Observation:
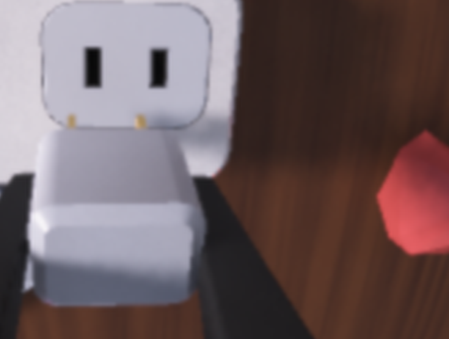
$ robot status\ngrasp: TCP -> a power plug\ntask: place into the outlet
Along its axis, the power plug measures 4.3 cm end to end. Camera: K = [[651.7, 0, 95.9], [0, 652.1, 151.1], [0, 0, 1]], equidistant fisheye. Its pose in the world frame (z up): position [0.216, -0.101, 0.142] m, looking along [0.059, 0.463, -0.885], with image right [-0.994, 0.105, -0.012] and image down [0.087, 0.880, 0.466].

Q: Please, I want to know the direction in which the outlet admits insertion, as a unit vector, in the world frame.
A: [0.00, 0.00, -1.00]
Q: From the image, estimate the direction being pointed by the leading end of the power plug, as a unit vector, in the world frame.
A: [0.04, 0.02, -1.00]
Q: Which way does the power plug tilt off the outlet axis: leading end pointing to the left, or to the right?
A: Left
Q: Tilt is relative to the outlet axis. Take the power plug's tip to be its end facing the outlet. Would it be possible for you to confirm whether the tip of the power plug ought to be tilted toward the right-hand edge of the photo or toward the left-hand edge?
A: It ought to be tilted toward the right-hand edge.
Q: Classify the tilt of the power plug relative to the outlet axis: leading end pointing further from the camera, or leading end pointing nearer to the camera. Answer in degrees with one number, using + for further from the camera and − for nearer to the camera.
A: +1
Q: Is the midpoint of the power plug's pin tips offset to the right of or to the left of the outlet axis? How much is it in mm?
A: Left, 4 mm
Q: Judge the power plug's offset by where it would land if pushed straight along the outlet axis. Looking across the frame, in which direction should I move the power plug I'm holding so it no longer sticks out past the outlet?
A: To the right.
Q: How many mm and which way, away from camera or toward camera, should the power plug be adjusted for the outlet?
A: 9 mm toward the camera.
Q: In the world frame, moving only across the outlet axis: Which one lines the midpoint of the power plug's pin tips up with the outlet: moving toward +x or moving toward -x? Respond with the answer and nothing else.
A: -x
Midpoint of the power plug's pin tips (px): (105, 129)
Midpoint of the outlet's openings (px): (126, 68)
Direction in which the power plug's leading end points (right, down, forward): [-0.02, -0.45, 0.90]
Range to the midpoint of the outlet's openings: 12.6 cm
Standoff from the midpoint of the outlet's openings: 7 mm
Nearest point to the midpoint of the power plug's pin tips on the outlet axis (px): (127, 82)
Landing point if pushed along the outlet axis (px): (105, 112)
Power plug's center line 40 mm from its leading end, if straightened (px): (106, 259)
